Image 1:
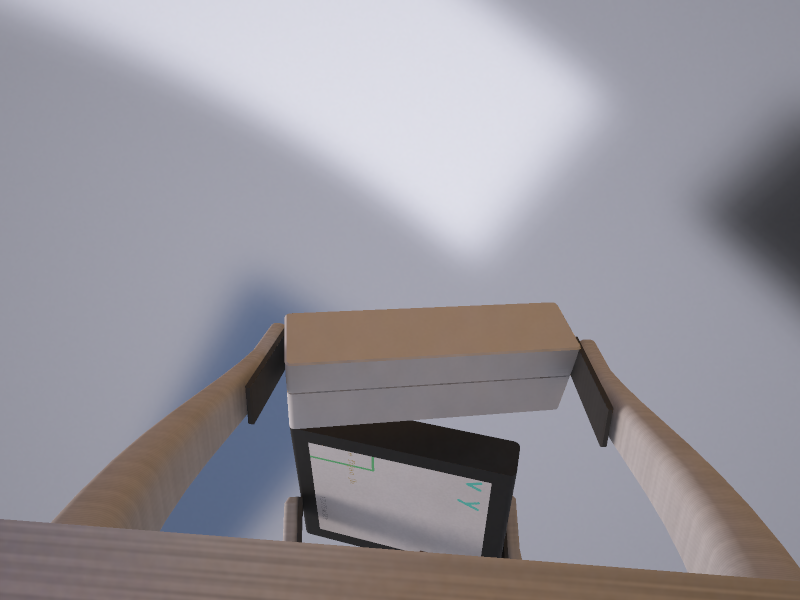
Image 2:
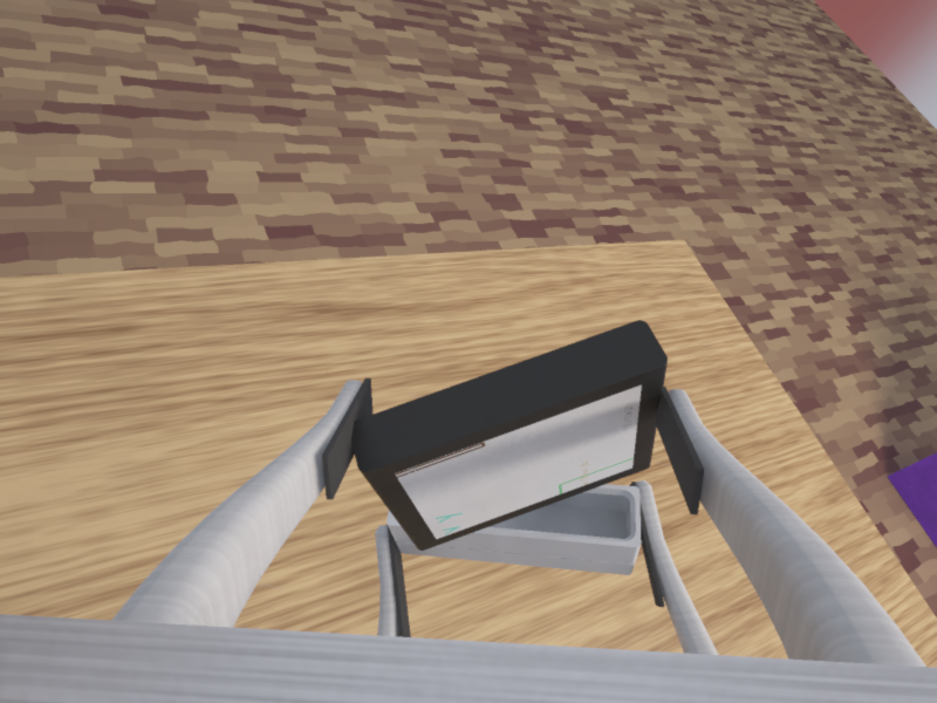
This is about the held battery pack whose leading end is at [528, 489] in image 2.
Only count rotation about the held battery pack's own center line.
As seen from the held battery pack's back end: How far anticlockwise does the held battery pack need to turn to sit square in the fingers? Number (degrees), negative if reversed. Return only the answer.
-21

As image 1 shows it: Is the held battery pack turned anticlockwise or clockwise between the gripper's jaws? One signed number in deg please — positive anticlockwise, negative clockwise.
-21
